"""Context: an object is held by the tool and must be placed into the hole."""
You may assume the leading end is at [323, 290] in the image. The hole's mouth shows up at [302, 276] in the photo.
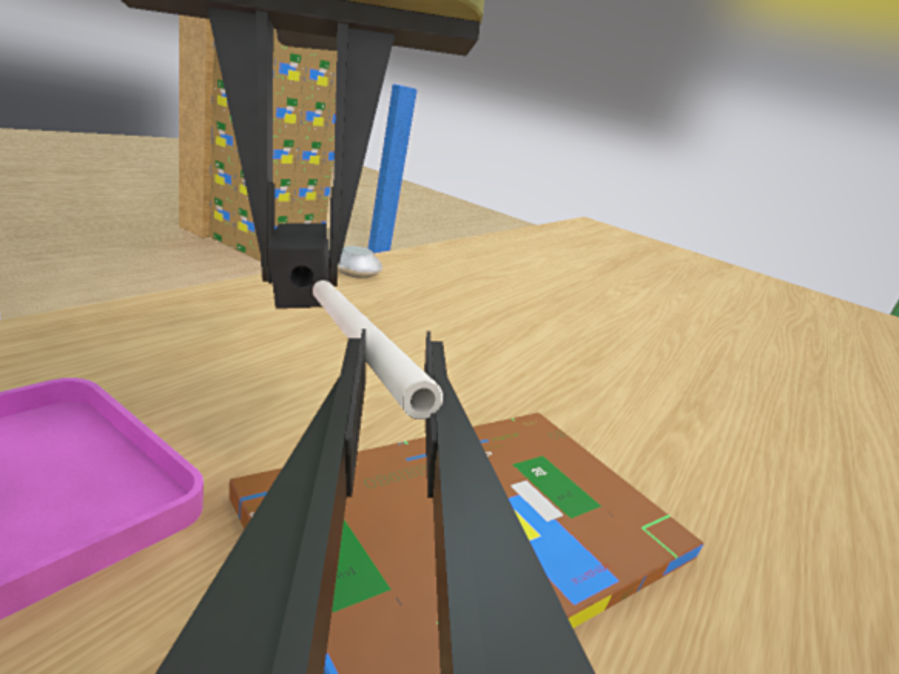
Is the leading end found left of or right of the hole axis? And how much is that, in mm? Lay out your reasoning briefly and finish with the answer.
Leading end at [323, 290], hole at [302, 276]
Gap along the axis ≈ 6.7 mm
Pushed straight in, it lands at [323, 284]
Its miss has a component of 22.5 px right
Scale that way ≈ 3.06 px/mm
Offset = 22.5 / 3.06 = 7.4 mm
Answer: 7.4 mm right

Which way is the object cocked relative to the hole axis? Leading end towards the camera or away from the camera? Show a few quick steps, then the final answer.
Leading end at [323, 290]
50 mm back along its center line: [350, 320]
If it were straight, that would be at [316, 354]
The difference has a component of 36.3 px towards the camera
At about 3.63 px/mm, that's 36.3 / 3.63 = 10.0 mm
Its tail end leans asin(10.0 / 50) = 12° that way, so its leading end points away from the camera
Answer: Away

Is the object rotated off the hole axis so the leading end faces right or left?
Left

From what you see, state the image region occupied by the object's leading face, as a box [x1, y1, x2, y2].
[313, 280, 333, 300]

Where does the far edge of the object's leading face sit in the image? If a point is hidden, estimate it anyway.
[321, 300]

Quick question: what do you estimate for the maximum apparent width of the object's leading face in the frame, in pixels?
20

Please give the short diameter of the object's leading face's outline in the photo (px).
20

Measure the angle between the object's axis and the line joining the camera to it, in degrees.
12

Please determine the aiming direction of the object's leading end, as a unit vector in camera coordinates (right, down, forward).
[-0.35, -0.27, 0.89]

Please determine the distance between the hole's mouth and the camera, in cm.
20.1 cm

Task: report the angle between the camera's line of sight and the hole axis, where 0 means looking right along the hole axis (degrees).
18
